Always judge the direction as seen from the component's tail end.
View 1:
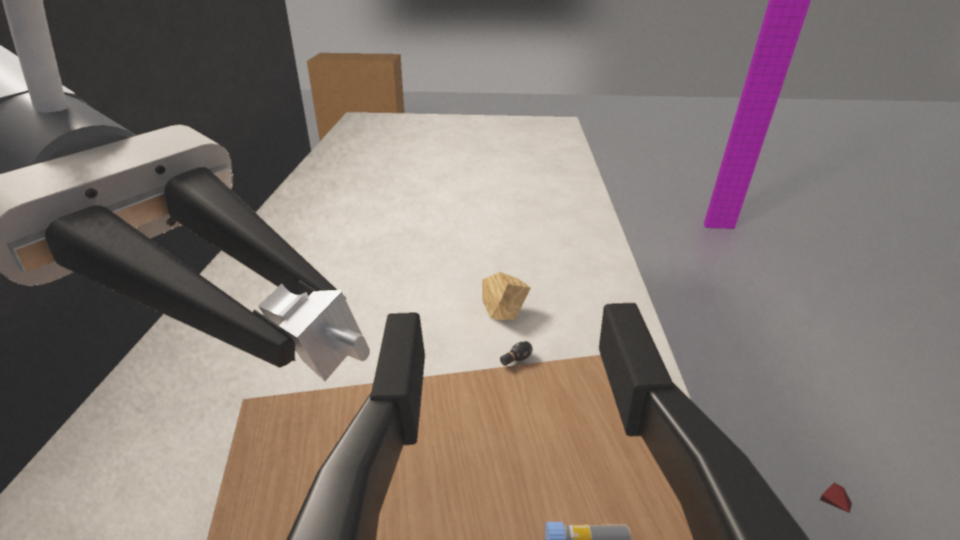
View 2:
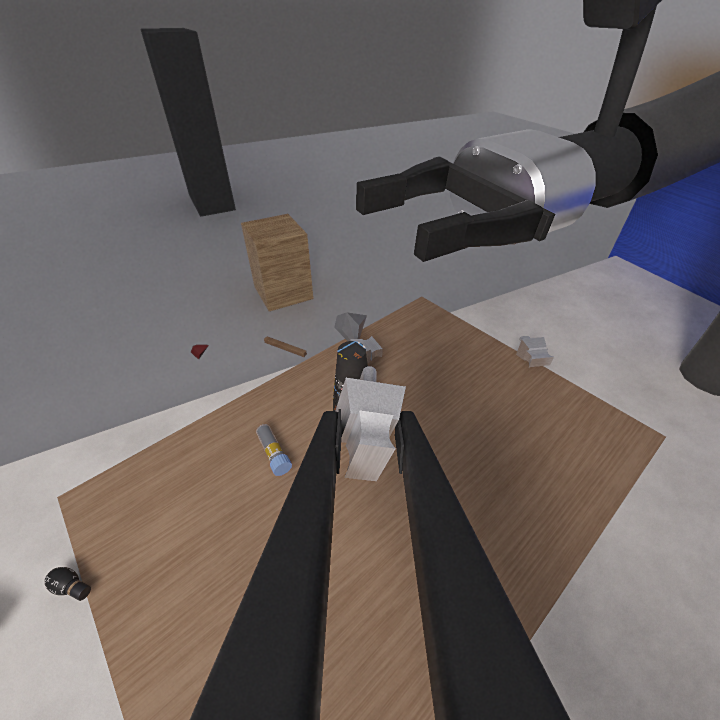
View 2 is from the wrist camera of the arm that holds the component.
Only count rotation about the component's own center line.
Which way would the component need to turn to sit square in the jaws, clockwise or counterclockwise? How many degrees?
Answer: 13 deg counterclockwise

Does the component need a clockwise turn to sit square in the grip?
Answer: No
